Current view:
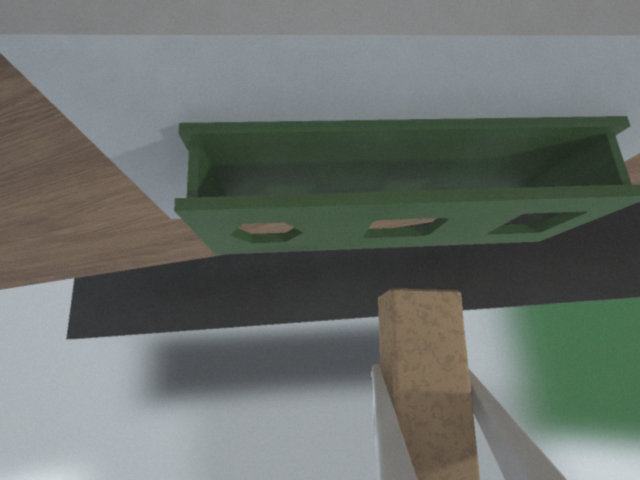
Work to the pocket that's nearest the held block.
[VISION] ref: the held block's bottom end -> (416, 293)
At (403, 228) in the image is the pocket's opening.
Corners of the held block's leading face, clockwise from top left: (379, 295), (391, 288), (459, 290), (438, 297)
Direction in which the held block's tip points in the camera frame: [0.03, -0.96, 0.29]
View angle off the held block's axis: 81°
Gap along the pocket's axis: 22.3 mm
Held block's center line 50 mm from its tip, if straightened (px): (439, 458)
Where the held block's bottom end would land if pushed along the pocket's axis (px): (408, 231)
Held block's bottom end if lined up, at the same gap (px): (411, 292)
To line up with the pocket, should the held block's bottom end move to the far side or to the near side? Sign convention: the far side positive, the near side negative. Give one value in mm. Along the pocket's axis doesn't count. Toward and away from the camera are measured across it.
-4.1
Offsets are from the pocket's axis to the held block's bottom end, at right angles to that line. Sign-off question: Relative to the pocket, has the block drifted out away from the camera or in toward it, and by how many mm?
Out away from the camera, 4.1 mm
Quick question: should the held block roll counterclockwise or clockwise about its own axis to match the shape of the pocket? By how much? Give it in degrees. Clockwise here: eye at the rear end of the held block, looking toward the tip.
Clockwise, 1°
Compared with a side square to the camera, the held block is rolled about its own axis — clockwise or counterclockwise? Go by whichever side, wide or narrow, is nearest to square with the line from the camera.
Clockwise
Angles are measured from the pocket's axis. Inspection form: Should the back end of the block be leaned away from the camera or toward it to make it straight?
The back end should be leaned 3° away from the camera.
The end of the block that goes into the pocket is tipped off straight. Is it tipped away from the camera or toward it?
away
